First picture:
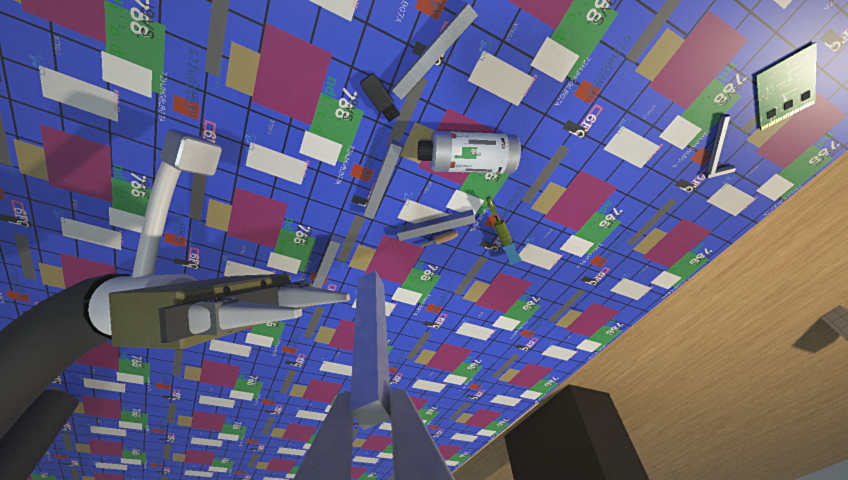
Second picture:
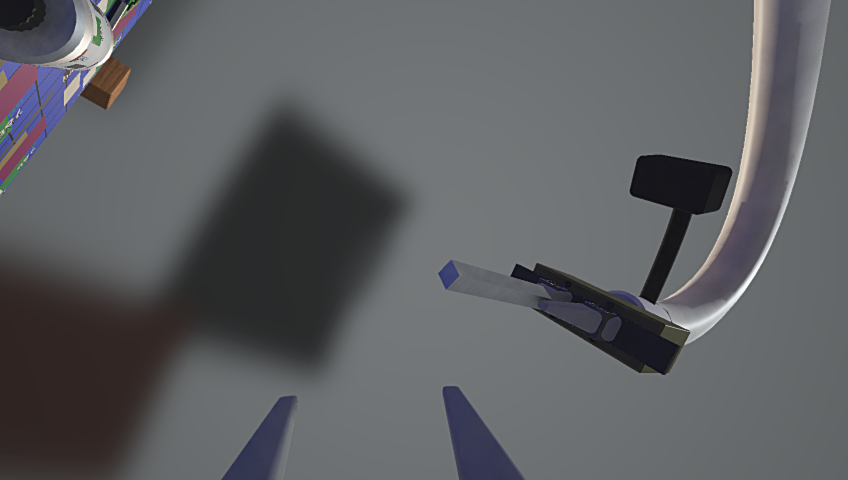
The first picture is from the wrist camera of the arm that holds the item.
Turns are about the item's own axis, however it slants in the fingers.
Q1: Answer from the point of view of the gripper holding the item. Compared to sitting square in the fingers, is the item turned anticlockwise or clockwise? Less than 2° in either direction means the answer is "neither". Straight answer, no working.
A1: anticlockwise
